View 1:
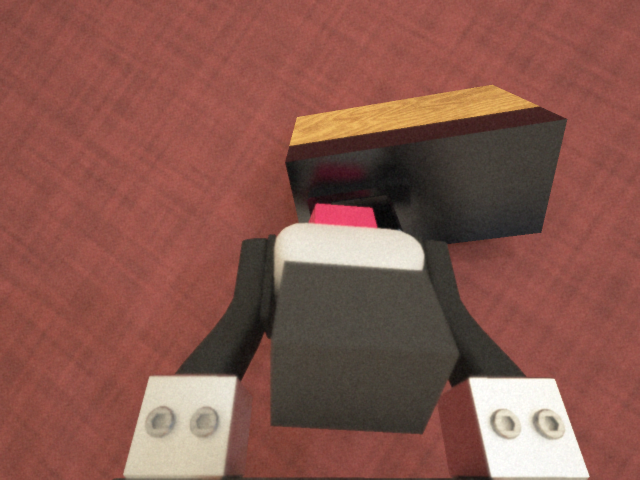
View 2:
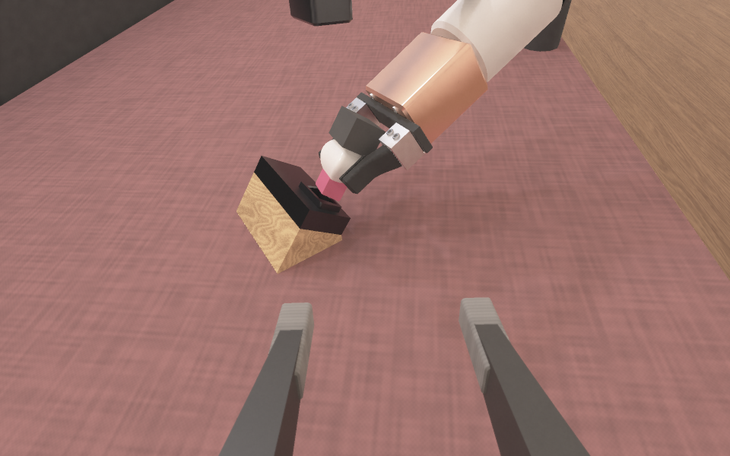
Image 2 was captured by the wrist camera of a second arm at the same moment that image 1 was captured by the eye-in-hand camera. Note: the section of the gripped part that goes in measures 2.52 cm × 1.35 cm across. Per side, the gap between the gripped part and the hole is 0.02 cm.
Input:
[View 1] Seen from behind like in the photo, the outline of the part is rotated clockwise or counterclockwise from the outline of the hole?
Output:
clockwise
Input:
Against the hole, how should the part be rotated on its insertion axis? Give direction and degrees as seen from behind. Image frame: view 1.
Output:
Anticlockwise 14°
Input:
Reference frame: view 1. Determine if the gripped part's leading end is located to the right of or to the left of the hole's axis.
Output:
left
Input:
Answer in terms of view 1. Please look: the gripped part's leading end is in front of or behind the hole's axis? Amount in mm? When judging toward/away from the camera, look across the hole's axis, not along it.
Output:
in front, 2.2 mm
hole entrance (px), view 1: (360, 218)
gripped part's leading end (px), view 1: (341, 223)
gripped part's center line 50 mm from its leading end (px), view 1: (351, 349)
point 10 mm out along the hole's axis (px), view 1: (363, 234)
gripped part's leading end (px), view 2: (326, 191)
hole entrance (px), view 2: (321, 193)
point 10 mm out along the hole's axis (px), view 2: (327, 182)
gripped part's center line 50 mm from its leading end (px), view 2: (357, 130)
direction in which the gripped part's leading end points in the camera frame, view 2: [-0.47, 0.83, 0.31]
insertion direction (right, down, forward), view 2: [-0.48, 0.82, 0.30]
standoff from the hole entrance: 5.2 mm
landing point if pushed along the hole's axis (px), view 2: (323, 197)
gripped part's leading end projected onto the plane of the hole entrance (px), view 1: (341, 215)
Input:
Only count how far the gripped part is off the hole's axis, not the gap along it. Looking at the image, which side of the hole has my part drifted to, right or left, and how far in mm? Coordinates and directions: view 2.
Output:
Right, 2.5 mm
